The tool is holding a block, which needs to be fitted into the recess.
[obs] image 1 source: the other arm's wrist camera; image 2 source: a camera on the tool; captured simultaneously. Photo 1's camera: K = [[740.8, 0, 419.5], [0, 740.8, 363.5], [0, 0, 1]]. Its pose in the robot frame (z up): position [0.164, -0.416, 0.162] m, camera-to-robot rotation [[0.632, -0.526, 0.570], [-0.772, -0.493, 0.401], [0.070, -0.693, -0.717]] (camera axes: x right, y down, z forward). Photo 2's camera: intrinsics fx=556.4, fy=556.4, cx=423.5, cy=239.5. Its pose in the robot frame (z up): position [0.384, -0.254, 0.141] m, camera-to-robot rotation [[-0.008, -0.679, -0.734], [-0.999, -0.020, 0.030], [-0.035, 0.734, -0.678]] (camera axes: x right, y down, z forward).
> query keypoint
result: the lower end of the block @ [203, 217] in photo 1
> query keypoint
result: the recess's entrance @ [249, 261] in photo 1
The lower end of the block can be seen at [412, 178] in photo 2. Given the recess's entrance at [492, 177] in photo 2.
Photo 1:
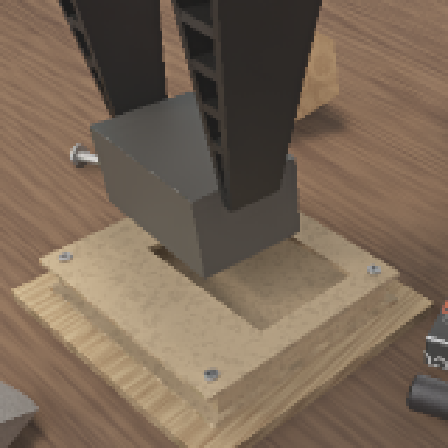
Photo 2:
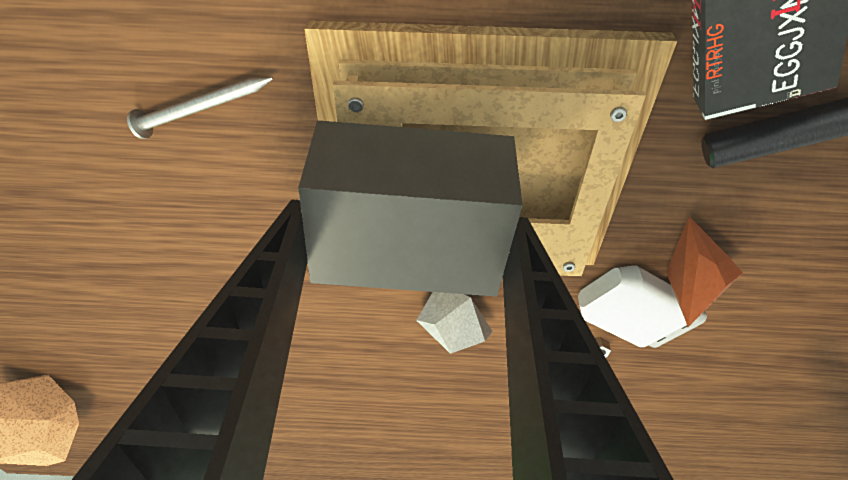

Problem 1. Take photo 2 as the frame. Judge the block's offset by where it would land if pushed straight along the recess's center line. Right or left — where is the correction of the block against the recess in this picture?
Right
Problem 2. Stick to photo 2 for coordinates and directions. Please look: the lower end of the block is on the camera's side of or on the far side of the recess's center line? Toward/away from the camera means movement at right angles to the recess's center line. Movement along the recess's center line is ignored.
Camera's side
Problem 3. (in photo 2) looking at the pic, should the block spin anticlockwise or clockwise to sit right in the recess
anticlockwise
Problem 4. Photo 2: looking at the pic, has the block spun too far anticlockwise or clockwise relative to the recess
clockwise
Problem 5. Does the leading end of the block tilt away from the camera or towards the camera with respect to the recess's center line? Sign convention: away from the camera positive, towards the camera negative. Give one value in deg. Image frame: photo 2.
0.0
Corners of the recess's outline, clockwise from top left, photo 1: [146, 248], [239, 202], [352, 274], [261, 332]
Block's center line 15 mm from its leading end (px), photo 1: [196, 175]
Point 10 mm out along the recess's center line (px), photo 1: [246, 234]
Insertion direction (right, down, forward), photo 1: [-0.07, 0.69, 0.72]
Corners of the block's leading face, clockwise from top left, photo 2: [317, 120], [514, 135], [492, 228], [325, 215]
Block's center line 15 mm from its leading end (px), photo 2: [409, 215]
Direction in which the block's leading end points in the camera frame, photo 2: [0.04, -0.73, 0.68]
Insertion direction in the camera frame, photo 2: [0.04, -0.73, 0.68]
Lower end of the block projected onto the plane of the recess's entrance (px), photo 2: [413, 170]
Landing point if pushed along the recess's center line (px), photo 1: [205, 226]
